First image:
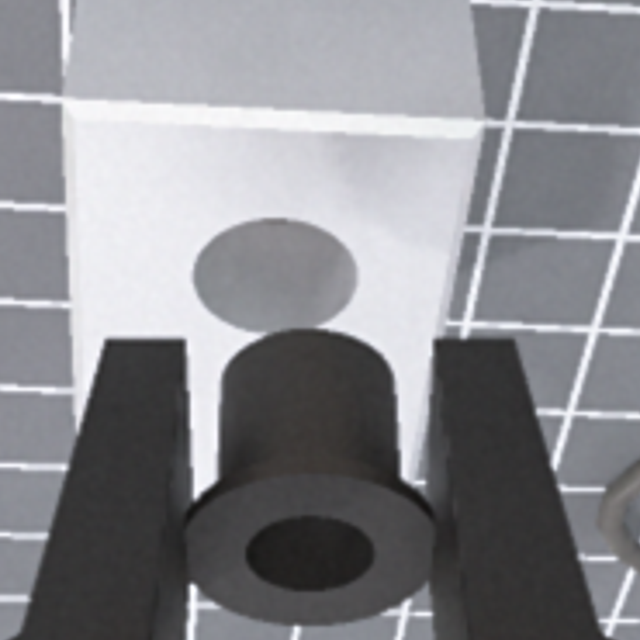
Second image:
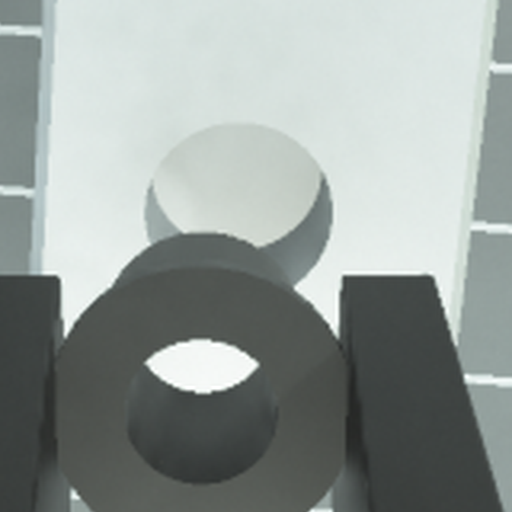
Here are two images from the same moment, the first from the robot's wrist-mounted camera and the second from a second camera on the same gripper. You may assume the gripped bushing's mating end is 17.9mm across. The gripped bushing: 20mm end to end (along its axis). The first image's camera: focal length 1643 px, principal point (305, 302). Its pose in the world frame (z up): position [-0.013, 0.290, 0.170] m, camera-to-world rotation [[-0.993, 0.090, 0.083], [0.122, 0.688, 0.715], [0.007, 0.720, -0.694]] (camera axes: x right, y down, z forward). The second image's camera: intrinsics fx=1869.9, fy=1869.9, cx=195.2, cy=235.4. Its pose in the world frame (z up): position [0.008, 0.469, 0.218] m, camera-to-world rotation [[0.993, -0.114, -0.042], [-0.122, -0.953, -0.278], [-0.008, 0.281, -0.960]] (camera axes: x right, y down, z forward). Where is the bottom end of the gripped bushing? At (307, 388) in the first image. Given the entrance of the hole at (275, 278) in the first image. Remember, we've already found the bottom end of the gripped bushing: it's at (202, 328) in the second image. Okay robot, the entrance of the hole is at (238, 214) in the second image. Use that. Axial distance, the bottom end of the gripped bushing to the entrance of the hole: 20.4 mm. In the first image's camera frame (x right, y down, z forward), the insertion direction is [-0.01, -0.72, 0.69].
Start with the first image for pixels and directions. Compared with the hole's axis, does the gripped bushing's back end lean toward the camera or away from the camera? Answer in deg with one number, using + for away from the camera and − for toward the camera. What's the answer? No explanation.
0

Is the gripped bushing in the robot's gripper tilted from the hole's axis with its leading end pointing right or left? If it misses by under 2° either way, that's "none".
none

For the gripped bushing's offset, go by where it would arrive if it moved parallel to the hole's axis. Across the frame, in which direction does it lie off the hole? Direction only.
right

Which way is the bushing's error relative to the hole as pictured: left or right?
Right

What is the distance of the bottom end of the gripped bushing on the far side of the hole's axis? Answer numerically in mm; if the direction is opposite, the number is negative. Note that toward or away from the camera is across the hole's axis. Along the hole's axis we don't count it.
-5

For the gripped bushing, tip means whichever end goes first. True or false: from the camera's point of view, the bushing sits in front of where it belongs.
True
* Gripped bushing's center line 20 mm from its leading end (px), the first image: (310, 551)
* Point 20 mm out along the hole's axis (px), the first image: (274, 415)
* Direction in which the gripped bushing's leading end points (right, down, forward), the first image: [-0.01, -0.72, 0.69]
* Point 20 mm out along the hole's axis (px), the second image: (241, 275)
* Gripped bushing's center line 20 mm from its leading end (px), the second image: (201, 411)
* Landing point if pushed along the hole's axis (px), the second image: (203, 260)
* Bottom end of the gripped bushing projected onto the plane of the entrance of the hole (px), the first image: (306, 247)
